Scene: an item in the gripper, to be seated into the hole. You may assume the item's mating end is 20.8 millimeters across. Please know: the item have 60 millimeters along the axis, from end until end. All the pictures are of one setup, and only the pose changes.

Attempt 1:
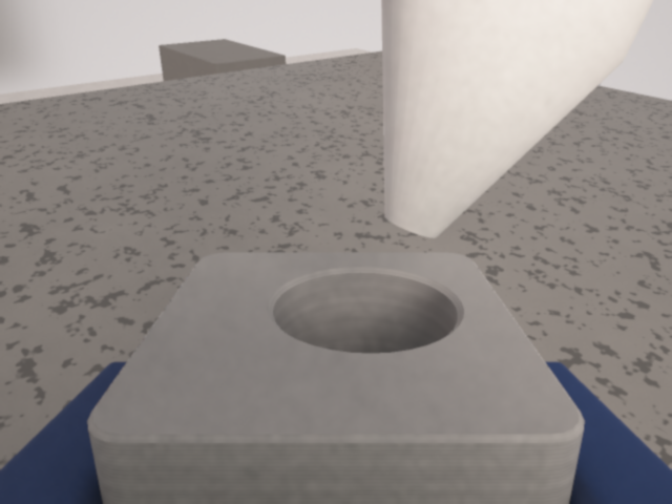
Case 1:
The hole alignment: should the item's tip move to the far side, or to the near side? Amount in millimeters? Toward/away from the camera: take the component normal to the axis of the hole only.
Far side, 8.8 mm
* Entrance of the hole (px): [364, 302]
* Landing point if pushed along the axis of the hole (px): [404, 341]
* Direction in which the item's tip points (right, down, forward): [-0.34, 0.90, 0.27]

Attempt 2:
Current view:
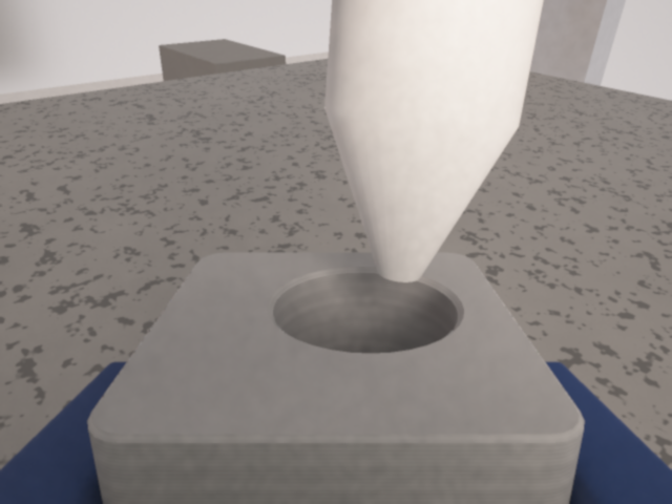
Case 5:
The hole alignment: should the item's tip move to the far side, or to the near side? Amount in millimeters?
Near side, 3.0 mm
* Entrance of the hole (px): [364, 302]
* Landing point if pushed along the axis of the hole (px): [398, 293]
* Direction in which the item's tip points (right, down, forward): [-0.08, 0.94, 0.34]

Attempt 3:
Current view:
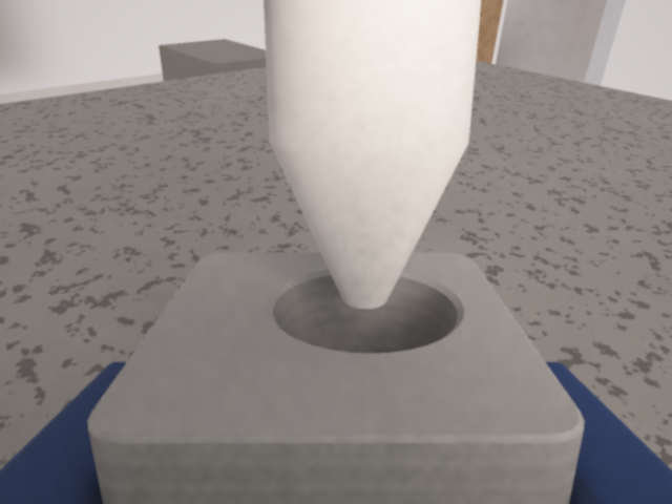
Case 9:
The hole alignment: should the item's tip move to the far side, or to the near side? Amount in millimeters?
0.0 mm
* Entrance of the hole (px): [364, 302]
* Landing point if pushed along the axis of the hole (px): [364, 302]
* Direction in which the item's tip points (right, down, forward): [0.00, 0.94, 0.34]

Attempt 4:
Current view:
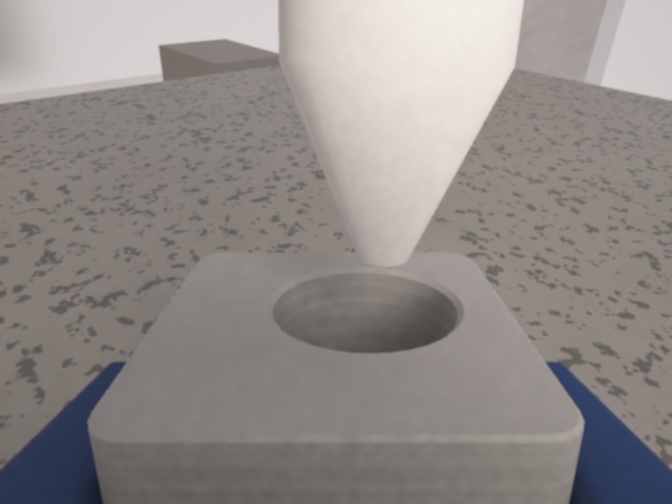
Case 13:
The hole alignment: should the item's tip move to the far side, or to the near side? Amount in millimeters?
Far side, 5.6 mm
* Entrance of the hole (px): [364, 302]
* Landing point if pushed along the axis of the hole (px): [380, 325]
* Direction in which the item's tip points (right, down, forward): [-0.02, 0.94, 0.34]

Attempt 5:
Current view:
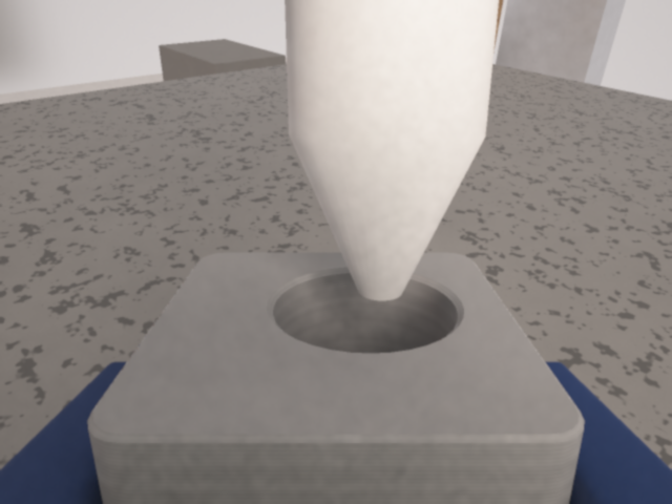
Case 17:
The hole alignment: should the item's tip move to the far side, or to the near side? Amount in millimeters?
Near side, 1.2 mm
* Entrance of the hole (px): [364, 302]
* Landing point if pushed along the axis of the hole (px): [380, 298]
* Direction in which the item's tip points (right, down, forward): [0.00, 0.94, 0.34]

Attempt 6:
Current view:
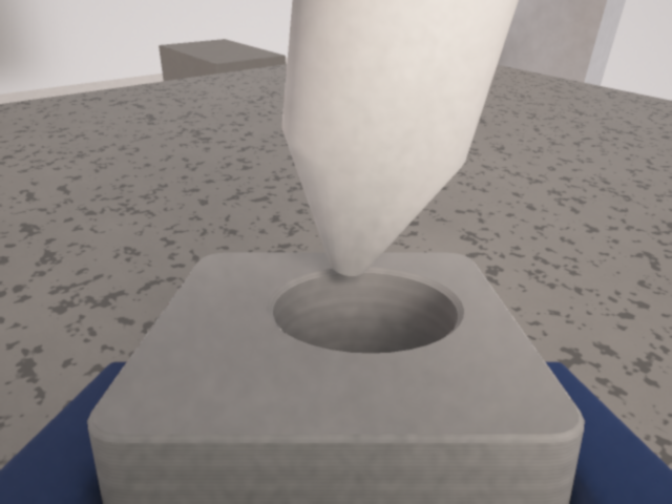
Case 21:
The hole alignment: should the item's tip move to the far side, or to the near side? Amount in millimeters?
Near side, 8.7 mm
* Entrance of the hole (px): [364, 302]
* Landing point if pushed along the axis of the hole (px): [348, 274]
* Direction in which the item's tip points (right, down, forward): [-0.14, 0.79, 0.60]

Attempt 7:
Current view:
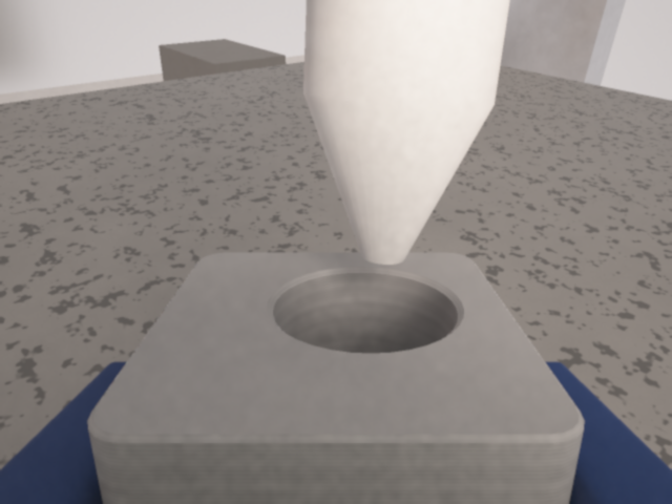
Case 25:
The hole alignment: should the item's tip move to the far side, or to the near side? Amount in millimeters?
Near side, 3.8 mm
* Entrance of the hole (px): [364, 302]
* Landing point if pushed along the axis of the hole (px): [382, 289]
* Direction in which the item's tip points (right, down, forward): [-0.05, 0.94, 0.33]

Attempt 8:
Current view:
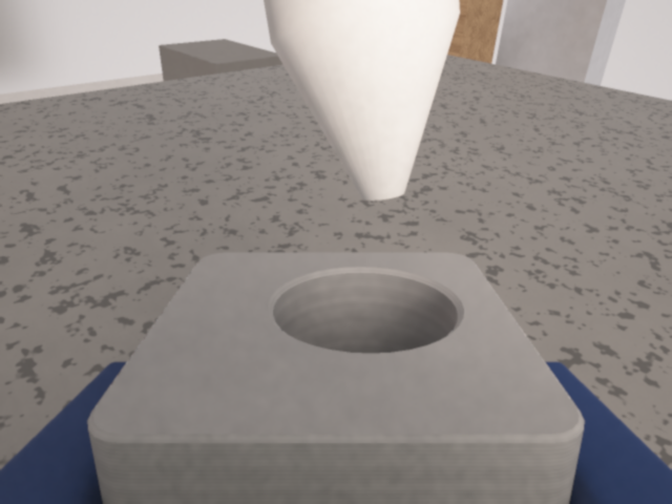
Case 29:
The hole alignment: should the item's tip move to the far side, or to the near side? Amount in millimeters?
Near side, 5.8 mm
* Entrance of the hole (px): [364, 302]
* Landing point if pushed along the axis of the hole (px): [380, 283]
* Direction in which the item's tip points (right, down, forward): [0.14, 0.95, 0.29]
